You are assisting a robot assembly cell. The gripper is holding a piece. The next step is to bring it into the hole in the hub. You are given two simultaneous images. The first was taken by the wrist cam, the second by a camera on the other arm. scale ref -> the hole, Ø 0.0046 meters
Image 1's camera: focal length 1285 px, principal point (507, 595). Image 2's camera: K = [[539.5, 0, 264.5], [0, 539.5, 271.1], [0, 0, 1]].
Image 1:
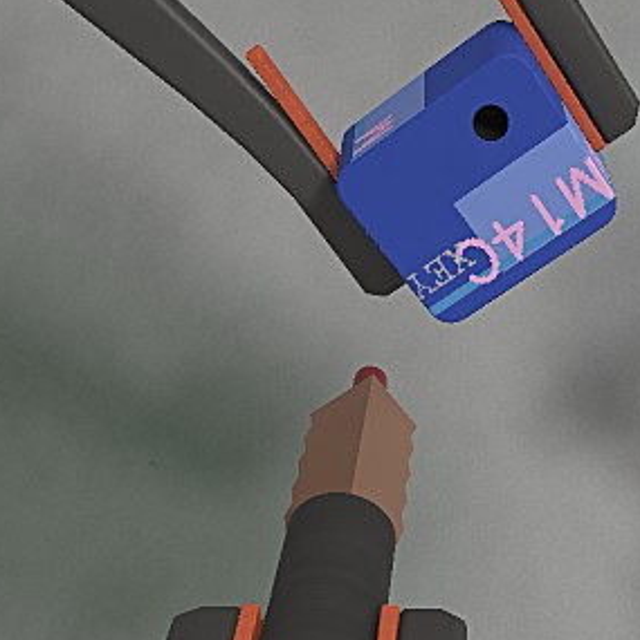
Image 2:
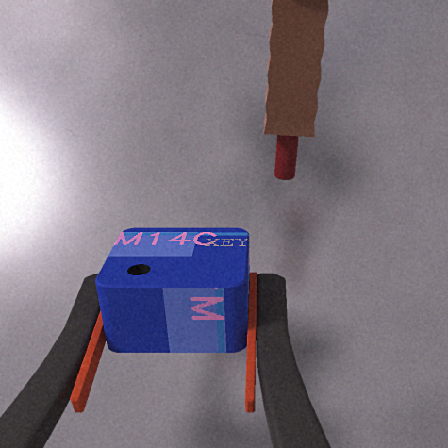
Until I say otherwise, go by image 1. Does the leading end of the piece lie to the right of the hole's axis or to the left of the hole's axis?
left
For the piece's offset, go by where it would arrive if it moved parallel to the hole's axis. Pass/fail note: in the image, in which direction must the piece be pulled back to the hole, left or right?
Right
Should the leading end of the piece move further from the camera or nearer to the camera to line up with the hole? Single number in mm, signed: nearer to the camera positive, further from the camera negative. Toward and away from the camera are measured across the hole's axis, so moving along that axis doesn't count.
28.0
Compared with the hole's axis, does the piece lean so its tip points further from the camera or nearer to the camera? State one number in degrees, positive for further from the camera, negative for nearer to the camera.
-1
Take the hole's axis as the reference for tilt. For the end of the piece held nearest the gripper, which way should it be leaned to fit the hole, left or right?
right
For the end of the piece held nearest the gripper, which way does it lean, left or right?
left
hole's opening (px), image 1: (490, 123)
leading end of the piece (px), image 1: (371, 380)
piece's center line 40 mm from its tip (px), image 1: (335, 568)
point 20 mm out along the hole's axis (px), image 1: (499, 180)
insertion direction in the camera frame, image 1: [-0.06, -0.61, 0.79]
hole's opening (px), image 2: (139, 269)
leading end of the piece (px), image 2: (284, 176)
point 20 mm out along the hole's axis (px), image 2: (126, 173)
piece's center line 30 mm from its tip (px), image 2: (297, 17)
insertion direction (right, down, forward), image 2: [0.00, 0.87, 0.50]
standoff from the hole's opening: 14.5 mm
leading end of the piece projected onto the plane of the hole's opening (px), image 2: (283, 239)
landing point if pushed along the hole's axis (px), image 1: (374, 329)
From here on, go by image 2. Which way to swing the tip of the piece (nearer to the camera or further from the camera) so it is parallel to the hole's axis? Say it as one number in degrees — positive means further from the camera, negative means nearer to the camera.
-2
